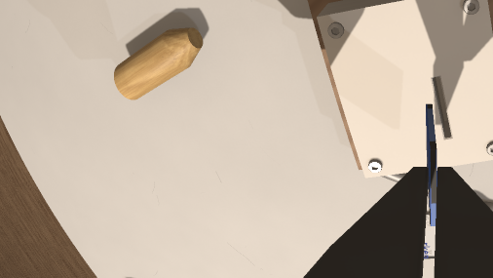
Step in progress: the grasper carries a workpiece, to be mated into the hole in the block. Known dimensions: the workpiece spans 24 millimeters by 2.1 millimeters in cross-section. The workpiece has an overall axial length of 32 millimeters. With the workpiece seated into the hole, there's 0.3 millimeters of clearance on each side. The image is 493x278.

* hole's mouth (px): (442, 109)
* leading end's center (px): (429, 138)
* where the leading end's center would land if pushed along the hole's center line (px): (430, 116)
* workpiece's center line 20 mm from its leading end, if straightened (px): (428, 175)
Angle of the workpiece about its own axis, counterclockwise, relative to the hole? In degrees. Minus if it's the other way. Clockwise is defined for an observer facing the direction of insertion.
-10
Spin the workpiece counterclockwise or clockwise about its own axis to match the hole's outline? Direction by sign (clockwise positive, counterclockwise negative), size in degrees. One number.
-10
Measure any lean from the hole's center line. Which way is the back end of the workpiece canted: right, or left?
It's canted right.
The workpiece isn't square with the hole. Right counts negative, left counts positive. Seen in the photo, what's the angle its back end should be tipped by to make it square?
3°
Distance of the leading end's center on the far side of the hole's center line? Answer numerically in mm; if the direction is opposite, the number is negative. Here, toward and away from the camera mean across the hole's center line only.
+3.1
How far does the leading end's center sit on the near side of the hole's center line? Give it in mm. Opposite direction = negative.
-3.1
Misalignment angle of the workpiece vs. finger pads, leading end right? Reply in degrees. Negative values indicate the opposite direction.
-3
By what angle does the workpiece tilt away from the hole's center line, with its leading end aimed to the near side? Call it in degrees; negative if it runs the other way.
-7
